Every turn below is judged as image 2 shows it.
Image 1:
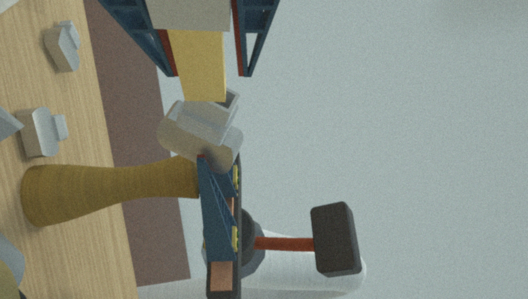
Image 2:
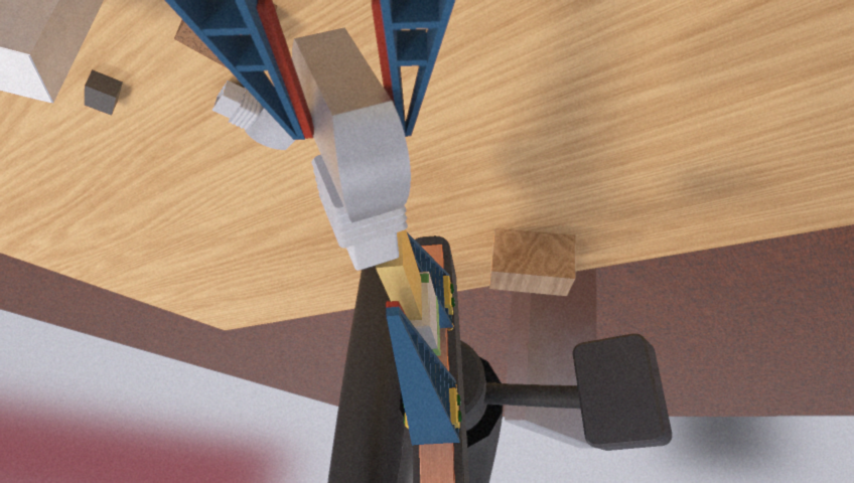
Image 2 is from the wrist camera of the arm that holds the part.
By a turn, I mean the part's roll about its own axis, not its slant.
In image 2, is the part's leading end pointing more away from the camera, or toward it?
away
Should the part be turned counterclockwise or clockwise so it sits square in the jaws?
clockwise
